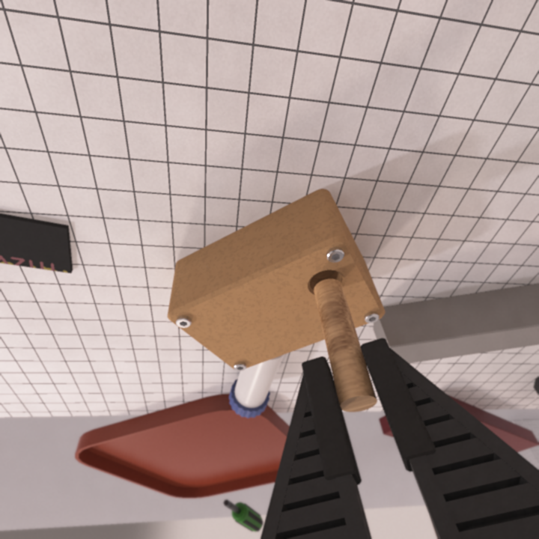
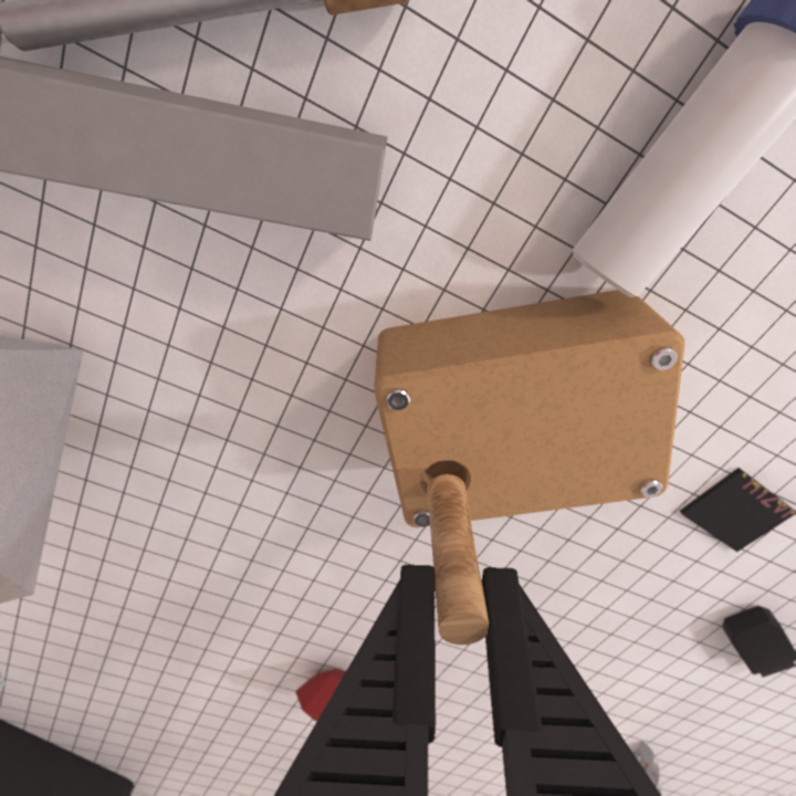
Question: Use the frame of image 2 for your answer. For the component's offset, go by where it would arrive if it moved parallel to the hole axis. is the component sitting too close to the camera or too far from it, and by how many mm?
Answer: too far from the camera, 0.6 mm
